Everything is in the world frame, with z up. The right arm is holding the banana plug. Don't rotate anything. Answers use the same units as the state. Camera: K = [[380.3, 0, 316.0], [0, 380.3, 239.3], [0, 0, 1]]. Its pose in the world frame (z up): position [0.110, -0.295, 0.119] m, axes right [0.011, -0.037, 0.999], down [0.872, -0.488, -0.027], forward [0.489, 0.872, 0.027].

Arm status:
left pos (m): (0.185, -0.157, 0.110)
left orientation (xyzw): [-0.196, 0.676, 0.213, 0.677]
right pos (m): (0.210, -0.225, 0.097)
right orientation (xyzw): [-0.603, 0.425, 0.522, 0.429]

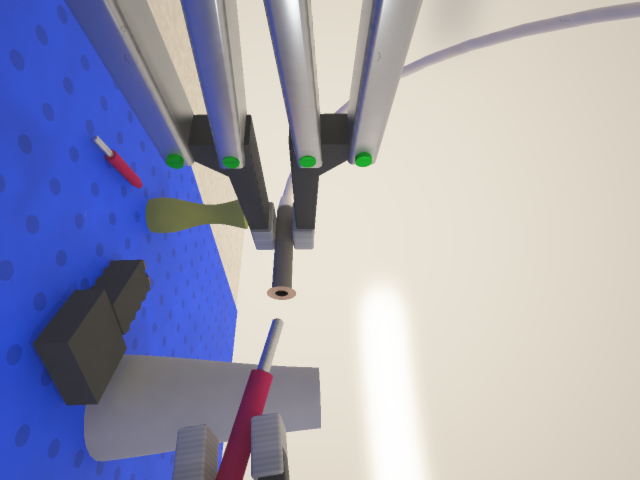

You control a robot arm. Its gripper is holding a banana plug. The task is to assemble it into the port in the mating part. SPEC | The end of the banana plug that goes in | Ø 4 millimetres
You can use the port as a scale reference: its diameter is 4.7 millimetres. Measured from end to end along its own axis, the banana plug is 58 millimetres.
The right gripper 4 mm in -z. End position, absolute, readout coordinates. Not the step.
(0.210, -0.225, 0.093)

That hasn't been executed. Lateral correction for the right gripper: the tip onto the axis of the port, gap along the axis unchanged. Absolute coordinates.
(0.213, -0.224, 0.097)
